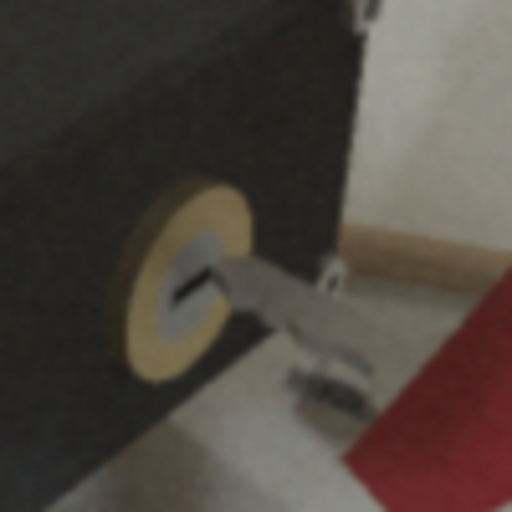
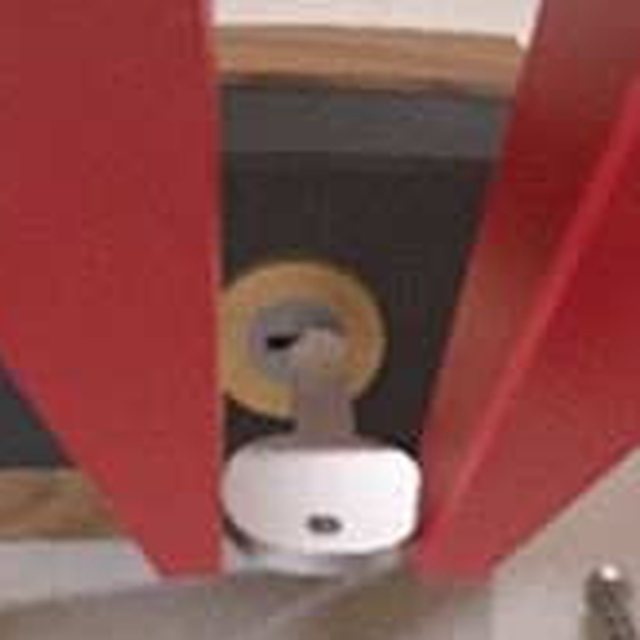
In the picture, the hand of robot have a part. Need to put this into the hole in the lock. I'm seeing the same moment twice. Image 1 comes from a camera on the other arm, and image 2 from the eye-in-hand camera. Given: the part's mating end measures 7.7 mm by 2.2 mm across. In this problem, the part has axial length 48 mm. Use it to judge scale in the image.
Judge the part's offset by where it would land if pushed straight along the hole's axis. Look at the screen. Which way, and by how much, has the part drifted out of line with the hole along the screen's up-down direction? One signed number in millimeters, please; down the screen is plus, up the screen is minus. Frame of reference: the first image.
-3.2 mm

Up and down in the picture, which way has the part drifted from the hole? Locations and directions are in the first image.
Up

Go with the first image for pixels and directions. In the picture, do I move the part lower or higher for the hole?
Move it lower in the picture.

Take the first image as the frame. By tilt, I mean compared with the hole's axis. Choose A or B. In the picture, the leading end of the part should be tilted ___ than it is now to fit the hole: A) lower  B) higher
A

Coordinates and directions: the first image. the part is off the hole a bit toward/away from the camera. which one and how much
away, 1.0 mm

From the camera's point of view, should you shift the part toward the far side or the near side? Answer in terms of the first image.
The near side
